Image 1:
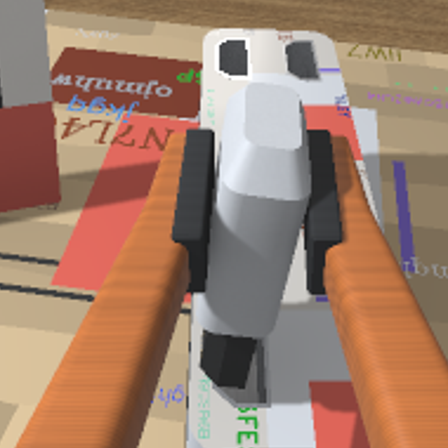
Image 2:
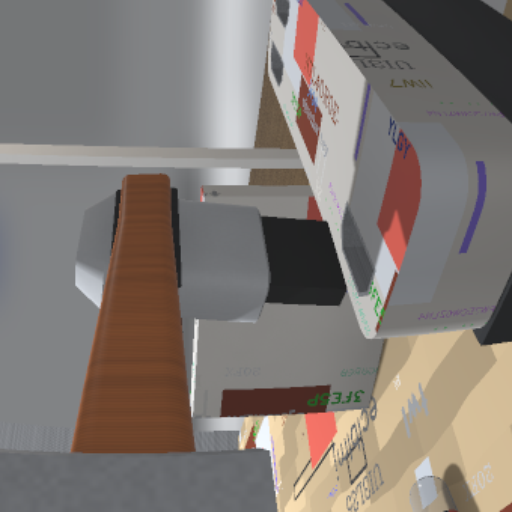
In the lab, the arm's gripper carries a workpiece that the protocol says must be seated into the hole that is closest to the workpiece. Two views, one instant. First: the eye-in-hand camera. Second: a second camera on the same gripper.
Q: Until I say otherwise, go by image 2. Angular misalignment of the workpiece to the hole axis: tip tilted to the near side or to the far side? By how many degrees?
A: Far side, 3.2°
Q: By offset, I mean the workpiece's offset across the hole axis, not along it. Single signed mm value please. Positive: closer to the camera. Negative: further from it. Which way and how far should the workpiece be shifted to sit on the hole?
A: 2
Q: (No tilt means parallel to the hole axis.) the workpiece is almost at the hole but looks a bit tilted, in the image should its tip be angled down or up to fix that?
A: its tip should be angled up.
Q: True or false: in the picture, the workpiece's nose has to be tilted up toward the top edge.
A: True
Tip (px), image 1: (224, 335)
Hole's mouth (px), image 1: (240, 349)
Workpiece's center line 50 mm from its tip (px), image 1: (265, 145)
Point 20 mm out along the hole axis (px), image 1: (246, 283)
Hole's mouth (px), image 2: (355, 253)
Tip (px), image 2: (331, 267)
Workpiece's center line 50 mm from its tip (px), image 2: (111, 249)
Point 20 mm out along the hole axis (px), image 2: (269, 255)
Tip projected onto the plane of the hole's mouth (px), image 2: (352, 266)
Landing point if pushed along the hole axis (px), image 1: (223, 351)
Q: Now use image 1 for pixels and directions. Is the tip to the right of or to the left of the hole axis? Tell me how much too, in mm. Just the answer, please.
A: Left, 4 mm
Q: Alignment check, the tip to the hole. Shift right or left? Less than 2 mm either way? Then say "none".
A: Right
